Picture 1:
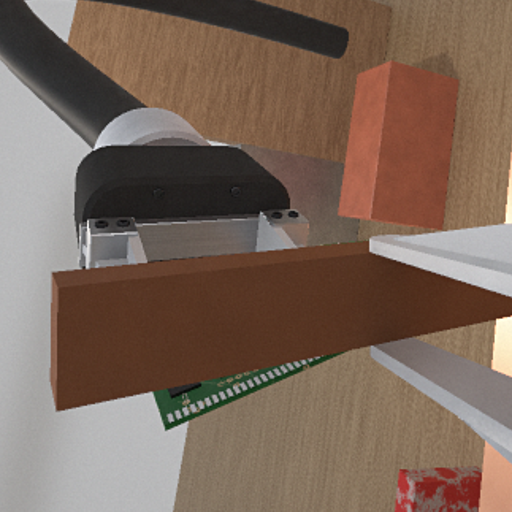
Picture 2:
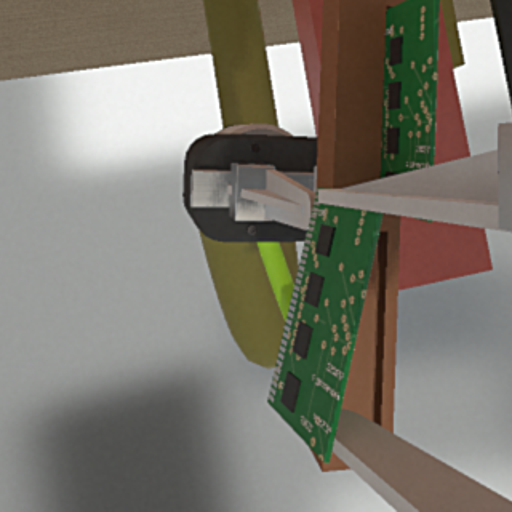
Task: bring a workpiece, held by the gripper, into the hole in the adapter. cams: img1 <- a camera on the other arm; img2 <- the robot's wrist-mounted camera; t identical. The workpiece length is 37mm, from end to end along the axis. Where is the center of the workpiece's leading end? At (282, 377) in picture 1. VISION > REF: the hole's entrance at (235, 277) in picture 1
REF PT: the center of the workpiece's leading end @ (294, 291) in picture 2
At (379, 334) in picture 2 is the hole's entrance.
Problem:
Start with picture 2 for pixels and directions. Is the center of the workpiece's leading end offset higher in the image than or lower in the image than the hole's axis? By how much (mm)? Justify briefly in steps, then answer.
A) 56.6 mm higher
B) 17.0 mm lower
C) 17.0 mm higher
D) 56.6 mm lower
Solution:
Leading end at (294, 291), hole at (379, 334)
Gap along the axis ≈ 5.4 mm
Pushed straight in, it lands at (290, 287)
Its miss has a component of 53.4 px toward the top of the picture
Scale that way ≈ 3.15 px/mm
Offset = 53.4 / 3.15 = 17.0 mm
Answer: C

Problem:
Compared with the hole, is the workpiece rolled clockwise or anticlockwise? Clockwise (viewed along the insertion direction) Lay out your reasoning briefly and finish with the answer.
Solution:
Across its leading end, its midline runs from (270, 398) to (318, 191)
Matched to the hole, that would run from (292, 397) to (297, 188)
So it's rolled about 13° clockwise
Answer: Clockwise

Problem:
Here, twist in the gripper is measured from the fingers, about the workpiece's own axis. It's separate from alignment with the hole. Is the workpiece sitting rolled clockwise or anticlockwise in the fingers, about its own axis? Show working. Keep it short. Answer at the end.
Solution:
Across its leading end, its midline runs from (270, 398) to (318, 191)
Square in the fingers, that would run from (293, 397) to (296, 188)
So it's rolled about 14° clockwise
Answer: Clockwise

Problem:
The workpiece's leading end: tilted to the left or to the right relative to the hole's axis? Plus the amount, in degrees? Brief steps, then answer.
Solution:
Leading end at (294, 291)
30 mm back along its center line: (343, 317)
If it were straight, that would be at (326, 323)
The difference has a component of 18.2 px to the right
At about 3.75 px/mm, that's 18.2 / 3.75 = 4.9 mm
Its back end leans asin(4.9 / 30) = 9° that way, so its leading end points to the left
Answer: Left, 9 degrees

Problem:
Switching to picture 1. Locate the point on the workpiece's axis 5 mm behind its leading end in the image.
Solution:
(275, 369)

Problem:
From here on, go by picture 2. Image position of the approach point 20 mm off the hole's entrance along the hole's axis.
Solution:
(407, 357)

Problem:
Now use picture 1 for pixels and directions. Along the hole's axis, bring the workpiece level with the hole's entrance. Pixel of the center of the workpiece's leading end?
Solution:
(290, 384)
